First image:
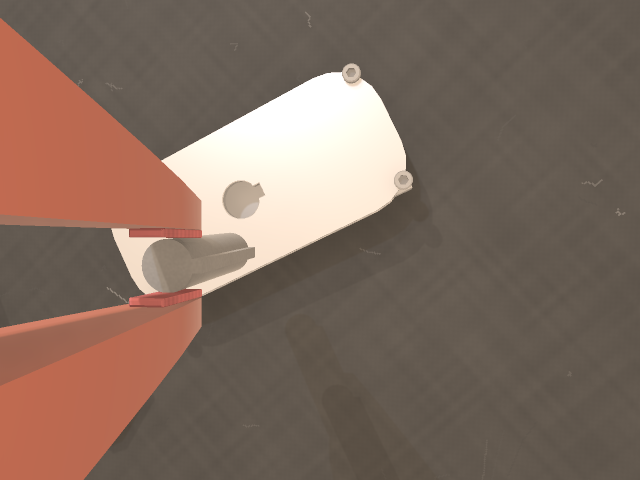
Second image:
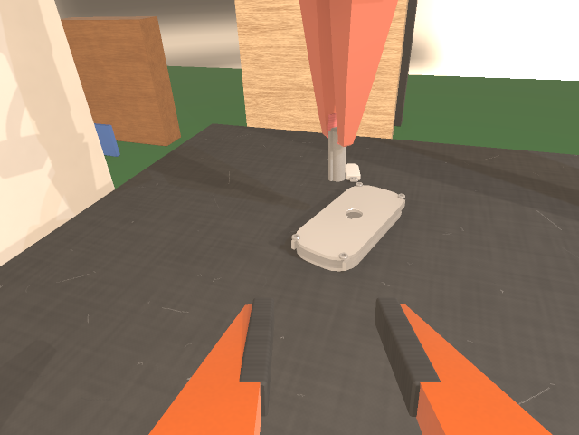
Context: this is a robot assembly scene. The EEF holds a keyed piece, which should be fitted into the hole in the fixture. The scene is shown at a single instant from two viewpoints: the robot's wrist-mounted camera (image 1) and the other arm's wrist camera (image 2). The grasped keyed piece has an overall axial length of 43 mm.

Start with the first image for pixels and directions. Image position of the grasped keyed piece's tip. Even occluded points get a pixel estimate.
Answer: (230, 252)

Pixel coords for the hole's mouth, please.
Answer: (240, 199)

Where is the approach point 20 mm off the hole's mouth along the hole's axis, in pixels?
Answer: (221, 196)

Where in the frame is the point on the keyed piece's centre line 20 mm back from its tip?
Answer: (205, 257)

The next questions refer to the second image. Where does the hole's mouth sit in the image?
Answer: (354, 213)

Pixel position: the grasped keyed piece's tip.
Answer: (337, 178)

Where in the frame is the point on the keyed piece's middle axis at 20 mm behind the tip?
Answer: (338, 156)

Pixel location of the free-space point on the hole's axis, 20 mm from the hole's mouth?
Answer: (355, 193)

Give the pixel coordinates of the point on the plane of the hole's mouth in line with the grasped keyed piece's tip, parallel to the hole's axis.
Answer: (336, 205)

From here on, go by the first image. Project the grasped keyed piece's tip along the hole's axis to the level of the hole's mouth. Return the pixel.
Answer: (255, 248)

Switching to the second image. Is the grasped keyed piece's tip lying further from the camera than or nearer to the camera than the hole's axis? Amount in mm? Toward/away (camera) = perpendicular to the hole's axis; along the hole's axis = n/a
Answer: Further, 11.5 mm

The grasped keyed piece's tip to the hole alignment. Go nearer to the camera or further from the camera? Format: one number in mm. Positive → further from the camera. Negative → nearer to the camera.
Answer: -11.5

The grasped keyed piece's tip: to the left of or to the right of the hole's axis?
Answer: Left

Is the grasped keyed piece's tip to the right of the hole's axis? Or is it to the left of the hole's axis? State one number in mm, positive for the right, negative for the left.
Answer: -15.4

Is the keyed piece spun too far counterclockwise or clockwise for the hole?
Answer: Clockwise

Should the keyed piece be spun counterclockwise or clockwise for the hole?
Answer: Counterclockwise

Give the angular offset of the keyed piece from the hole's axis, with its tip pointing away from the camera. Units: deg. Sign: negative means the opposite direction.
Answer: -1

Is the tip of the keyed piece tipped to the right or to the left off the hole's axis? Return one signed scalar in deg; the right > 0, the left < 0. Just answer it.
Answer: 1

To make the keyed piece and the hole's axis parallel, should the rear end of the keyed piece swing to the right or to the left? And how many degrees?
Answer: Right, 1°
